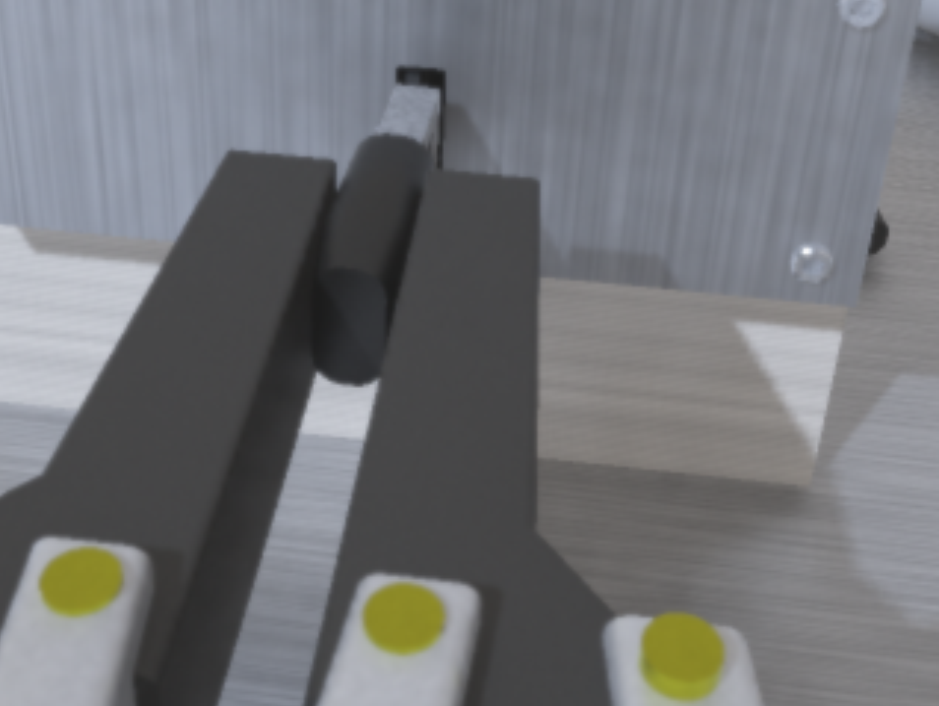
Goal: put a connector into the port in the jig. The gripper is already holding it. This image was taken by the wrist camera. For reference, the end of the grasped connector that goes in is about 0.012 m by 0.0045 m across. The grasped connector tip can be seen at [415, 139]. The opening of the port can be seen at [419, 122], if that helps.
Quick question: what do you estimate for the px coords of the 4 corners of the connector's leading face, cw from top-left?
[395, 83], [440, 88], [435, 194], [391, 189]
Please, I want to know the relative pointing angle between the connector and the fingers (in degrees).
3°
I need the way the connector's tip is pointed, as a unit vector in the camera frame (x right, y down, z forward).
[0.14, -0.44, 0.89]
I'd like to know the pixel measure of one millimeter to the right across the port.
9.9
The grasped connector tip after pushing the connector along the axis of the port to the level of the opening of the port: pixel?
[420, 122]
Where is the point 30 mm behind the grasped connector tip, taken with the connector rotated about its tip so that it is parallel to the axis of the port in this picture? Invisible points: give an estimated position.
[366, 327]
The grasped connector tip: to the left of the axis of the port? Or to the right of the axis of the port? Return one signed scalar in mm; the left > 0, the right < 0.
-0.1
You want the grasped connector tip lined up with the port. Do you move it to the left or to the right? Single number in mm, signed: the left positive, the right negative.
0.1
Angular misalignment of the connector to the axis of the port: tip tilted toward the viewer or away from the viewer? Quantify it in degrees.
Away, 2°
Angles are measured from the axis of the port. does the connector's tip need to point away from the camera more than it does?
no
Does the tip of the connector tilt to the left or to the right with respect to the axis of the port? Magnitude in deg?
Right, 2°
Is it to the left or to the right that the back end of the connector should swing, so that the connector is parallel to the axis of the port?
Right
